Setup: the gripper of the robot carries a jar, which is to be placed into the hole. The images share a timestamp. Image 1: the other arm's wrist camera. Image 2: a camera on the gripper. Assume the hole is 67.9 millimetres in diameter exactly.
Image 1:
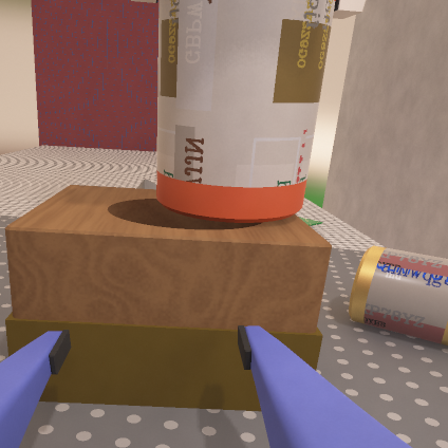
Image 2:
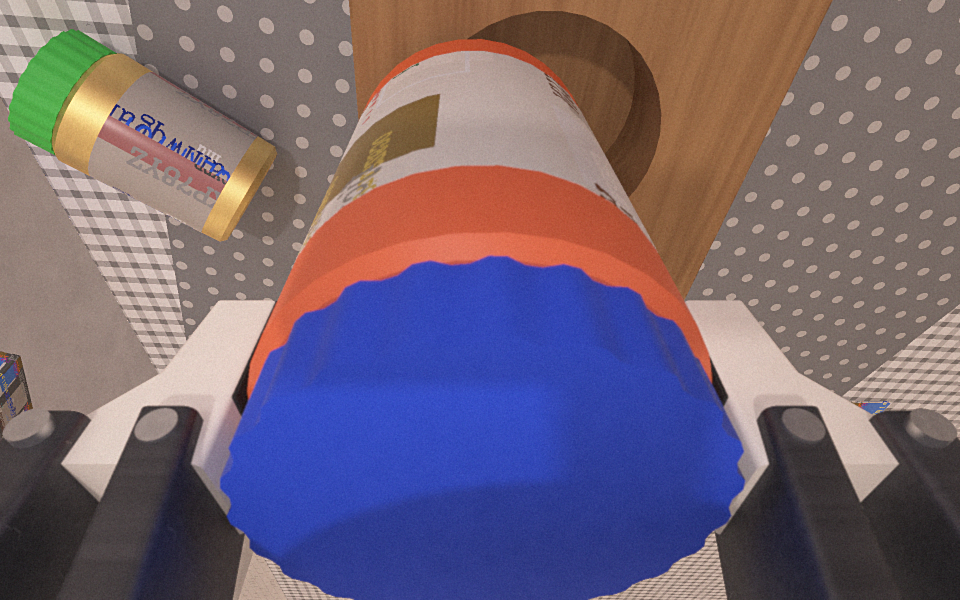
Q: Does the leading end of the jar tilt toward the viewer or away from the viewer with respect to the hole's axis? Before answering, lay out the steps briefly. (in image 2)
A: Leading end at (472, 161)
50 mm back along its center line: (475, 261)
If it were straight, that would be at (469, 276)
The difference has a component of 13.4 px toward the viewer
At about 3.74 px/mm, that's 13.4 / 3.74 = 3.6 mm
Its back end leans asin(3.6 / 50) = 4° that way, so its leading end points away from the viewer
So: Away
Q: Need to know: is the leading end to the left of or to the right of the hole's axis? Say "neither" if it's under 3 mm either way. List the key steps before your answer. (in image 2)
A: Leading end at (472, 161), hole at (538, 144)
Gap along the axis ≈ 3.8 mm
Pushed straight in, it lands at (472, 154)
Its miss has a component of 66.5 px to the left
Scale that way ≈ 3.51 px/mm
Offset = 66.5 / 3.51 = 18.9 mm
So: Left
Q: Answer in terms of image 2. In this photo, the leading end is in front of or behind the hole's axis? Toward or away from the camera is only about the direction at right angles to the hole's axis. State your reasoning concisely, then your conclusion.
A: Image 2: leading end at (472, 161), hole at (538, 144)
Image 1: leading end at (228, 203), hole at (186, 211)
Let g be the gap along the axis, d the offset away from image 2's camera, and s the offset to the right in image 2
s ≈ -18.9 mm
In image 2 it looks 0.4 mm out along the axis: 0.45 g + 0.88 d + 0.12 s = 0.4
In image 1 it looks 4.7 mm out along the axis: 0.98 g + 0.18 d - 0.04 s = 4.7
Solving: g = 3.8 mm, d = 1.1 mm
So: Behind
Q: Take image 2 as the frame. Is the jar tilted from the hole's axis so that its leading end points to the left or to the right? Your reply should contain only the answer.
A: Left
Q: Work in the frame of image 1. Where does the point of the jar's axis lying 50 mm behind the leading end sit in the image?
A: (239, 76)
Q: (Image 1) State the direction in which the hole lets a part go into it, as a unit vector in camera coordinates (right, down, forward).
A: [-0.06, 0.92, 0.39]
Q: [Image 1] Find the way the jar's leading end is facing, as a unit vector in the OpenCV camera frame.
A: [-0.04, 0.89, 0.46]
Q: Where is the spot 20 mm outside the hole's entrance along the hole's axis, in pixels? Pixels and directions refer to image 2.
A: (544, 180)
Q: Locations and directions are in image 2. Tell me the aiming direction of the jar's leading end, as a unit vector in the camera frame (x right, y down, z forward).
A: [-0.03, -0.63, 0.78]
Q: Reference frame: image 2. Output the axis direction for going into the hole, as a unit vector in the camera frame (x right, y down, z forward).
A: [0.00, -0.68, 0.73]
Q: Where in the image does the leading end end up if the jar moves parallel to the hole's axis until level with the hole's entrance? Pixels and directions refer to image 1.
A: (227, 212)
